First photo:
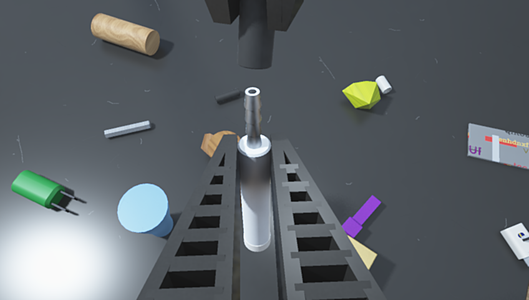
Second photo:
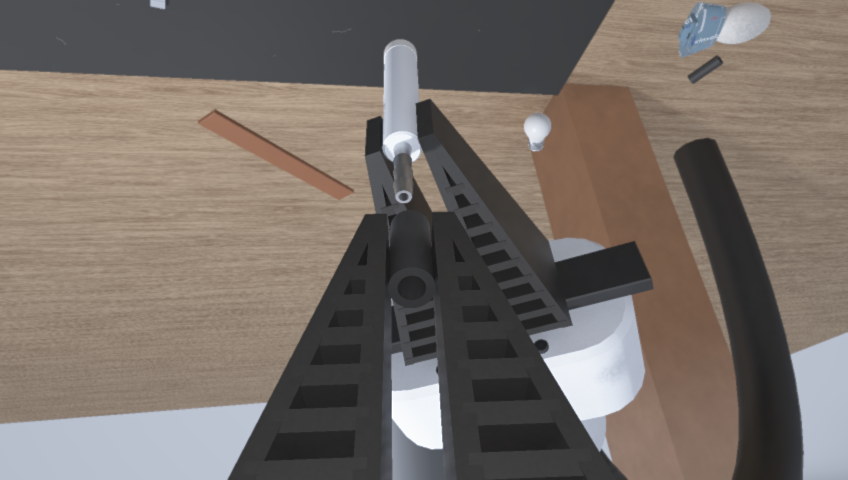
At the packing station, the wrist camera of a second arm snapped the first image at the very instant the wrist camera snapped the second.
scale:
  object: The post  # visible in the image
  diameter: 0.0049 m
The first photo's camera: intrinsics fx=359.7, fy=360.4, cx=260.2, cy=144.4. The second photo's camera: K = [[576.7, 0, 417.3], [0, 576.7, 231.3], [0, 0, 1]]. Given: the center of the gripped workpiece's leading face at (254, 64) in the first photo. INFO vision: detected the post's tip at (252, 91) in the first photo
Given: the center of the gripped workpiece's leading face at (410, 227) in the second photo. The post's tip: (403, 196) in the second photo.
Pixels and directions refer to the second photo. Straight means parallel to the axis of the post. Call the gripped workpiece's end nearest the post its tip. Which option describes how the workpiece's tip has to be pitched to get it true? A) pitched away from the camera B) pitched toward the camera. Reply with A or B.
B

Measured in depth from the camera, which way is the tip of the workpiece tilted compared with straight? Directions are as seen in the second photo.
Away from the camera

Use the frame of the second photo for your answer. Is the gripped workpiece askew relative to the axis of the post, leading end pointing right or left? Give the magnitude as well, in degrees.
0 degrees

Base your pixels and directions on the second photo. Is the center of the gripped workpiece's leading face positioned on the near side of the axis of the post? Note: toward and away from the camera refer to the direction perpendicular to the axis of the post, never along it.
no
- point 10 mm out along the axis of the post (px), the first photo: (251, 58)
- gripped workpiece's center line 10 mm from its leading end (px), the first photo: (257, 23)
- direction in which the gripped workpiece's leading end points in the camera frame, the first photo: [-0.07, 0.89, 0.45]
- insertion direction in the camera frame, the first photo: [0.01, 0.73, 0.68]
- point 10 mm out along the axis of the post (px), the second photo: (404, 225)
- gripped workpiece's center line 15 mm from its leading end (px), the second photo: (411, 258)
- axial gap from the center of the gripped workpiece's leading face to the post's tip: 9.2 mm
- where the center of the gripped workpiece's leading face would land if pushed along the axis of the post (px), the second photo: (409, 201)
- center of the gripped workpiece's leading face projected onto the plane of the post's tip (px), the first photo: (255, 95)

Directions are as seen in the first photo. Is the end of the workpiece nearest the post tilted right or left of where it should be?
left
